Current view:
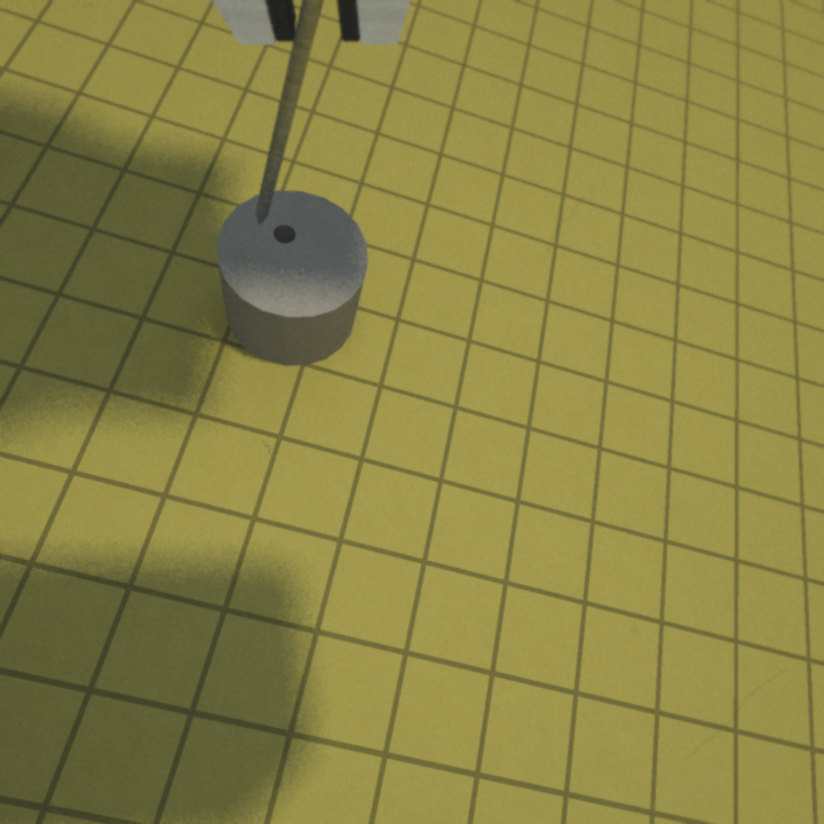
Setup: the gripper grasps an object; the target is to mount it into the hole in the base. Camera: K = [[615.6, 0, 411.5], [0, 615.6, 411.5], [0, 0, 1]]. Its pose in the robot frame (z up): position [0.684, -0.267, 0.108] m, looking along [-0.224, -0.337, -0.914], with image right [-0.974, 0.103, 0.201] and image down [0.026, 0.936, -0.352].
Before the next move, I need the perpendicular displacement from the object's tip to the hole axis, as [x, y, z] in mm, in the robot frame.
[-4.1, 0.0, 0.0]

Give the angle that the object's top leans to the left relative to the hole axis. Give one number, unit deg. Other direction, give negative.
-9

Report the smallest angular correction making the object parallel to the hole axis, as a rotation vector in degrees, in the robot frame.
[3, 9, 0]

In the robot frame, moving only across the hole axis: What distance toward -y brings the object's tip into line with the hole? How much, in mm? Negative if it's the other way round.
0.0

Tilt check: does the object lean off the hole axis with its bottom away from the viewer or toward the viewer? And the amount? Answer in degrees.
3 degrees away

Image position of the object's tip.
(259, 224)

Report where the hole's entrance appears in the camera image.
(284, 234)

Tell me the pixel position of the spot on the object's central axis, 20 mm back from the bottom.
(279, 140)

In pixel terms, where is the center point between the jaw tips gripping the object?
(319, 31)

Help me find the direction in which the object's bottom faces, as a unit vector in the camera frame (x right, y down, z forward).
[-0.36, 0.30, 0.88]

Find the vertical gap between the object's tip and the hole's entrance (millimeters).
2.4

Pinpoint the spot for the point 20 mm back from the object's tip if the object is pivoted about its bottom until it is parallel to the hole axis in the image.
(255, 131)

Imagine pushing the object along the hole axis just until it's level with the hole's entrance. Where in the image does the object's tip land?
(259, 233)
